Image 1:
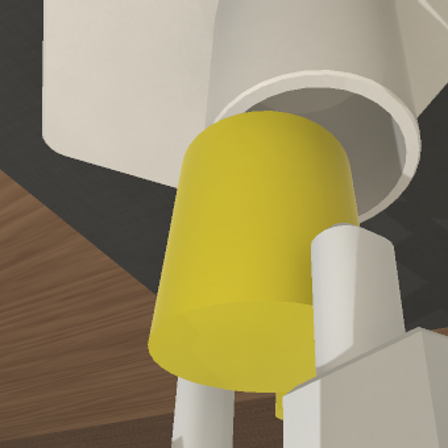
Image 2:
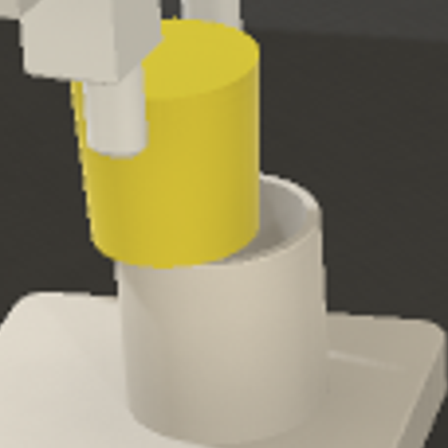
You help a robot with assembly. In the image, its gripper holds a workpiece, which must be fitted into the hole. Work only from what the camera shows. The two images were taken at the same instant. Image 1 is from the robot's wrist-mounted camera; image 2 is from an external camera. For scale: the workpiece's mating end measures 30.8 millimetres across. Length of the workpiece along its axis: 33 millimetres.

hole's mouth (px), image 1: (309,170)
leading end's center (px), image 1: (265,181)
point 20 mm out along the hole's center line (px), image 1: (314,270)
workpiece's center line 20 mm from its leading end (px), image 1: (264,279)
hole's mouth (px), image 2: (216,217)
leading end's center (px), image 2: (175,228)
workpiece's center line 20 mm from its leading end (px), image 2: (168,125)
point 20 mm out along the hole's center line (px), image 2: (209,115)
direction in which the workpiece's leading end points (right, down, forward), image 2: [0.03, 0.92, 0.38]
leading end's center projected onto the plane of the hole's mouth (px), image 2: (175,229)
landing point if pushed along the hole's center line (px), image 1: (265,181)
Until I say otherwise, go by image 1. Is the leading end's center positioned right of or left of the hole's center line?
left
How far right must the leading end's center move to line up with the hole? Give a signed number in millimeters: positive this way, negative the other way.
+7.6
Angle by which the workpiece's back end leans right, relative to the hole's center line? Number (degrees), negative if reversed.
0.0
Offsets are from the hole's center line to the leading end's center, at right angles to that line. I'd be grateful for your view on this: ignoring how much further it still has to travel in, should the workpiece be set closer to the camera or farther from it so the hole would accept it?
closer
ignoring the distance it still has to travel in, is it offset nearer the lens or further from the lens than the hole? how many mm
further from the lens, 2.2 mm
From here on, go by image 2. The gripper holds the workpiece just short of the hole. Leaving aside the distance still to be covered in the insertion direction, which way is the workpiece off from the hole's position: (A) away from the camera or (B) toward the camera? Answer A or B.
B
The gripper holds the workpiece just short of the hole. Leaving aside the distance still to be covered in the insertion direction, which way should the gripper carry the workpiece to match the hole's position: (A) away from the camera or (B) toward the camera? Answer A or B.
A
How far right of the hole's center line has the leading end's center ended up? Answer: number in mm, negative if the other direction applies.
-7.2
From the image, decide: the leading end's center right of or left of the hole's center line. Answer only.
left
